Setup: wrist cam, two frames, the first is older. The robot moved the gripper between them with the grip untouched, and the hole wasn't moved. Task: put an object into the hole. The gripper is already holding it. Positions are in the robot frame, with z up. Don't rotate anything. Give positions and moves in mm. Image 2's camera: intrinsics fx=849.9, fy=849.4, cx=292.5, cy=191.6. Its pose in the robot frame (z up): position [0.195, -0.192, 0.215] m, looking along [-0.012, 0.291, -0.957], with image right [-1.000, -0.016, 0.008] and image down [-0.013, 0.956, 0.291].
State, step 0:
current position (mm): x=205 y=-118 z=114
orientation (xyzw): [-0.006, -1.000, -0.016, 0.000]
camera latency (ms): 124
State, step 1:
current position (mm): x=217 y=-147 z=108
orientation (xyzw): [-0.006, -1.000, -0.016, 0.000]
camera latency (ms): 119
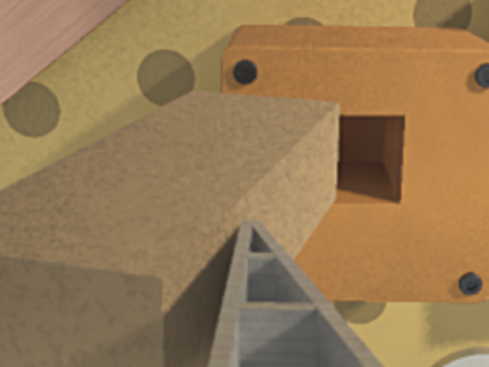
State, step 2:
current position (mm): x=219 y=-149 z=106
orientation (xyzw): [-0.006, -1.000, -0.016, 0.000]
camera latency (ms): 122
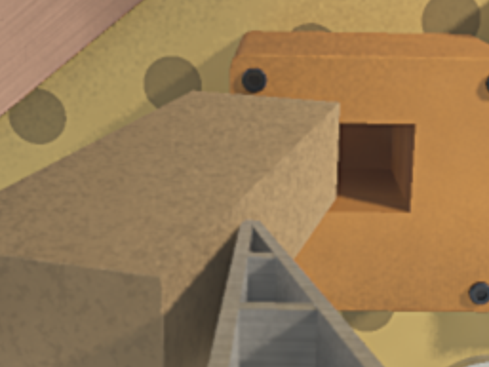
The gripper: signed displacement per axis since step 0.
x=14 y=-31 z=-8

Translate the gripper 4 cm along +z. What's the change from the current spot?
x=0 y=0 z=40

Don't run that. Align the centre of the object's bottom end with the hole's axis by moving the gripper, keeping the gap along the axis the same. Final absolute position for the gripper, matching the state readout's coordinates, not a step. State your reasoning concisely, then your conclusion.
Now at x=219 y=-149 z=106
Move by x=-18 y=9 z=0
x: 219 - 18 = 201
y: -149 + 9 = -140
z: 106 + 0 = 106
Answer: x=201 y=-140 z=106
